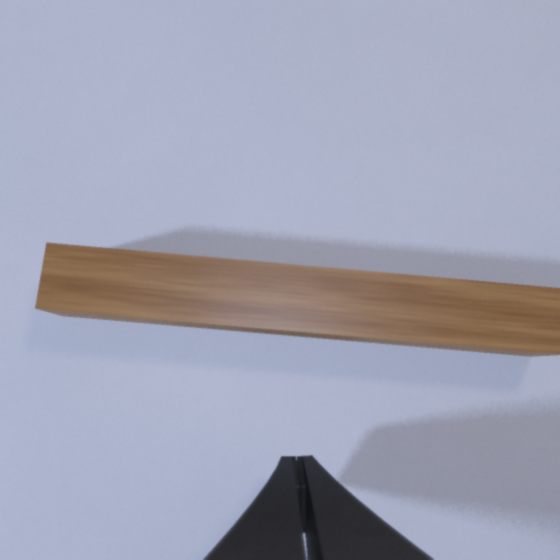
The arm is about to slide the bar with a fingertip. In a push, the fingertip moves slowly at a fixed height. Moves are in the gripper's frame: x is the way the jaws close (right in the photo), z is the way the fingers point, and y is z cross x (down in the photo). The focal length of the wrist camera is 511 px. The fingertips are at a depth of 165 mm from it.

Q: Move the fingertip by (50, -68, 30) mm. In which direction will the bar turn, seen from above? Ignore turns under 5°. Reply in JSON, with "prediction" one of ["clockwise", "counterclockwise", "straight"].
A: {"prediction": "counterclockwise"}

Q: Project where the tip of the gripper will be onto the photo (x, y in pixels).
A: (431, 251)

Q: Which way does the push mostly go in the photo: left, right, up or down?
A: up
